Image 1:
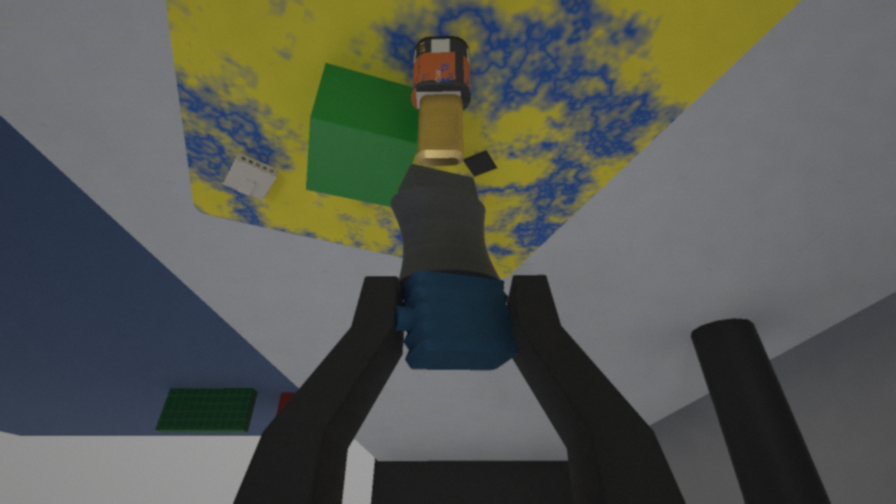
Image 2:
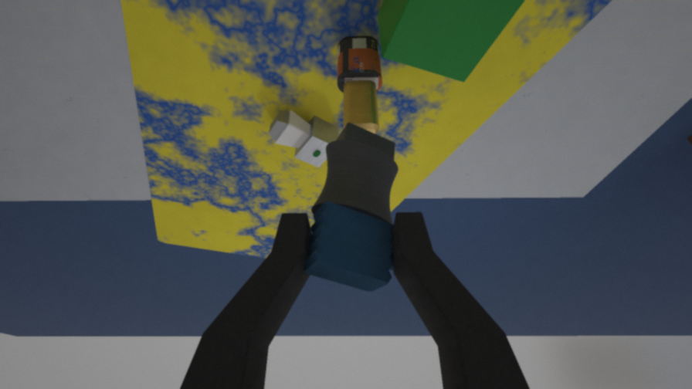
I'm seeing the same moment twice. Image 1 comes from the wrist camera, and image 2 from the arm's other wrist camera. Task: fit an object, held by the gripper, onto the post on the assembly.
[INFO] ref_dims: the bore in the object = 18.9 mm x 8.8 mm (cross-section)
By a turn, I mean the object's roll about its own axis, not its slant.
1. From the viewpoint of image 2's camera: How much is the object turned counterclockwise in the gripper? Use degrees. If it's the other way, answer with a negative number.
-26
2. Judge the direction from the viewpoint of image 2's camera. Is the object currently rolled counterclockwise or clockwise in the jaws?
clockwise
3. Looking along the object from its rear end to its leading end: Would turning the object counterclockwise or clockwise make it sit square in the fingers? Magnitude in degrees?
counterclockwise, 26 degrees
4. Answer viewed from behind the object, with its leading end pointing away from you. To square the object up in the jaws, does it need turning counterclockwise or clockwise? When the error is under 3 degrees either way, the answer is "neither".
counterclockwise
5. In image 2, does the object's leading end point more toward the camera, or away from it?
away
